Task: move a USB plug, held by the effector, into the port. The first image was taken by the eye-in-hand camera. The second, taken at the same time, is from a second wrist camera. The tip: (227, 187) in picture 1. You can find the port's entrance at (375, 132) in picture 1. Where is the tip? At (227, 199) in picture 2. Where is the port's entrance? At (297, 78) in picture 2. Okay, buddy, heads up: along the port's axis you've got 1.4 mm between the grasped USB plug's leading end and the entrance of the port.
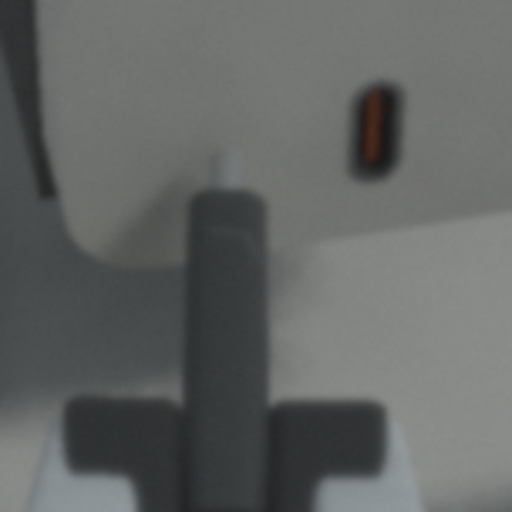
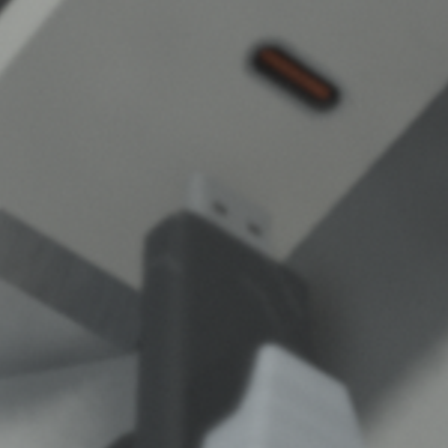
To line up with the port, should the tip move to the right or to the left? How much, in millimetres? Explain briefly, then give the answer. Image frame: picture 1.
Tip at (227, 187), port at (375, 132)
Gap along the axis ≈ 1.4 mm
Pushed straight in, it lands at (223, 174)
Its miss has a component of 157.8 px to the left
Scale that way ≈ 13.82 px/mm
Offset = 157.8 / 13.82 = 11.4 mm
So: 11.4 mm right

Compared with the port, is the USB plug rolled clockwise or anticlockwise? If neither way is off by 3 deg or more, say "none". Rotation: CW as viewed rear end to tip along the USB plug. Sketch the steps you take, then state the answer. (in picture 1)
Across its tip, its midline runs from (209, 186) to (244, 187)
Matched to the port, that would run from (209, 186) to (244, 187)
So it's rolled about 0°
So: none

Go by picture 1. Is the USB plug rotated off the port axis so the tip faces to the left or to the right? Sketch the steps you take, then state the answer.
Tip at (227, 187)
20 mm back along its center line: (225, 398)
If it were straight, that would be at (296, 389)
The difference has a component of 69.3 px to the left
At about 15.25 px/mm, that's 69.3 / 15.25 = 4.5 mm
Its rear end leans asin(4.5 / 20) = 13° that way, so its tip points to the right
So: right
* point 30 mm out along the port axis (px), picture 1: (505, 439)
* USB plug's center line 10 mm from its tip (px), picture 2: (227, 288)
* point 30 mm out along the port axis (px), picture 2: (370, 296)
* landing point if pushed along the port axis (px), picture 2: (224, 190)

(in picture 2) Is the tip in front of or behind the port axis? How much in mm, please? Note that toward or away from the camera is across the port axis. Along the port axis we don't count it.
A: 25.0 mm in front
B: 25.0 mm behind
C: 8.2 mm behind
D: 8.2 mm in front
C

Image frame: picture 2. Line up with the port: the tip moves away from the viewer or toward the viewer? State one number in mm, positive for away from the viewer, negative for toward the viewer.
-8.2
